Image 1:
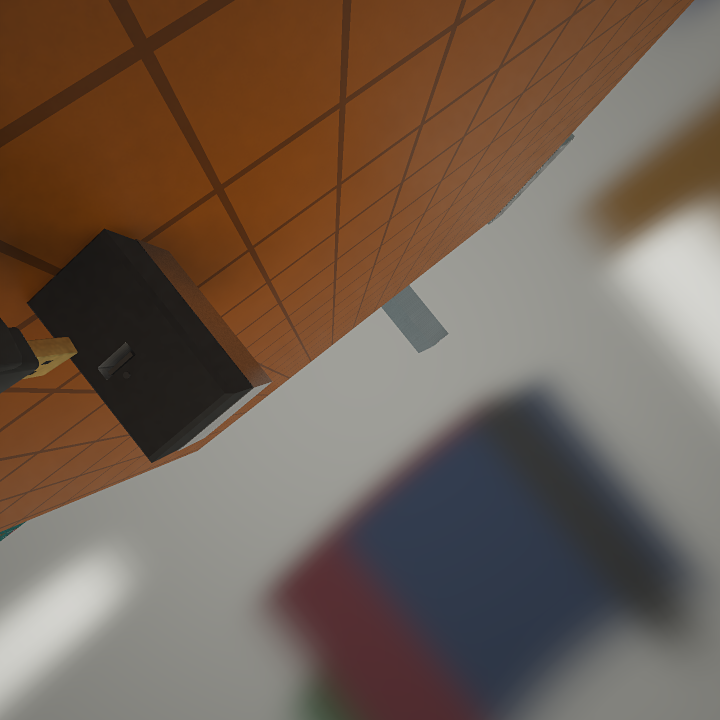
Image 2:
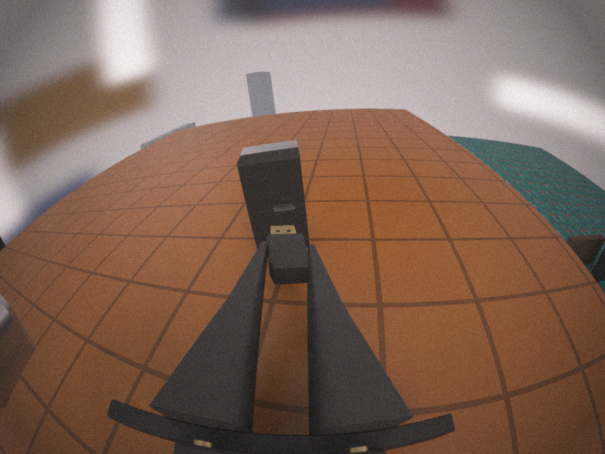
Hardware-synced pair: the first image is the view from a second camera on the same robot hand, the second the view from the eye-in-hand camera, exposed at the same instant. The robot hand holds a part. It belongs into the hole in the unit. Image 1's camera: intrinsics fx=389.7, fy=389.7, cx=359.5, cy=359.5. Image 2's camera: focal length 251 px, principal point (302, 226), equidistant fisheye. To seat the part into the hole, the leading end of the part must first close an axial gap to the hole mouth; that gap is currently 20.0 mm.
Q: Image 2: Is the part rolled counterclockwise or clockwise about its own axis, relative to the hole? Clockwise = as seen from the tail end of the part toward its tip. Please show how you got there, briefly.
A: Across its tip, its midline runs from (270, 229) to (293, 228)
Matched to the hole, that would run from (270, 231) to (293, 227)
So it's rolled about 10° clockwise
Answer: clockwise

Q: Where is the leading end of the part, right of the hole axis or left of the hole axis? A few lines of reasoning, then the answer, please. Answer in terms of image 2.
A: Tip at (282, 229), hole at (284, 206)
Gap along the axis ≈ 20.0 mm
Pushed straight in, it lands at (281, 210)
Its miss has a component of 2.4 px left
Scale that way ≈ 1.74 px/mm
Offset = 2.4 / 1.74 = 1.4 mm
Answer: left

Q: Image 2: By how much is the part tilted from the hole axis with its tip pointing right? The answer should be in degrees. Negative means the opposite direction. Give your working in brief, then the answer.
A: Tip at (282, 229)
30 mm back along its center line: (289, 265)
If it were straight, that would be at (283, 269)
The difference has a component of 5.8 px right
At about 2.43 px/mm, that's 5.8 / 2.43 = 2.4 mm
Its tail end leans asin(2.4 / 30) = 5° that way, so its tip points left
Answer: -5

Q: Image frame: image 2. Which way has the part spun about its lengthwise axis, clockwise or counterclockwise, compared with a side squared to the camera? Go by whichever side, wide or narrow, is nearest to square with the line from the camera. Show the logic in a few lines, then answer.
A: Across its tip, its midline runs from (270, 229) to (293, 228)
Square to the camera, that would run from (270, 231) to (293, 227)
So it's rolled about 11° clockwise
Answer: clockwise

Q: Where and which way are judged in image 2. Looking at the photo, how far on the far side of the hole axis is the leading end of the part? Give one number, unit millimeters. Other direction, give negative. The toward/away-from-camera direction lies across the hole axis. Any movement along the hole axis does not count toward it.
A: +2.0

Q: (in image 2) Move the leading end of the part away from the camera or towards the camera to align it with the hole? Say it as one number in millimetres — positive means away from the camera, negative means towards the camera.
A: -2.0

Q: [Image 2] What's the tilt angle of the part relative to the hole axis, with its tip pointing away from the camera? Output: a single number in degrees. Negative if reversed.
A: +3

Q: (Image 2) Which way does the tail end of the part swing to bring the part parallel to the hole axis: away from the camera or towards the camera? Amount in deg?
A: away, 3 deg
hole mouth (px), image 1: (116, 361)
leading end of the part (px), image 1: (56, 356)
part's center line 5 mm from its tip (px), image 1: (36, 358)
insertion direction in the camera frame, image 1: [0.11, -0.06, 0.99]
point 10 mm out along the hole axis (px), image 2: (284, 215)
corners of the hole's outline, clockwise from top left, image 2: (272, 204), (294, 201), (295, 209), (274, 211)
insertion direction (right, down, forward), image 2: [-0.08, -0.54, 0.84]
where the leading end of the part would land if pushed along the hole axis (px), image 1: (116, 353)

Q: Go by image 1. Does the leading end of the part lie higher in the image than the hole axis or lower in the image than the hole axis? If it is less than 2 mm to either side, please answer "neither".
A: higher

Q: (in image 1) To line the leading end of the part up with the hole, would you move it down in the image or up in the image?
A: down
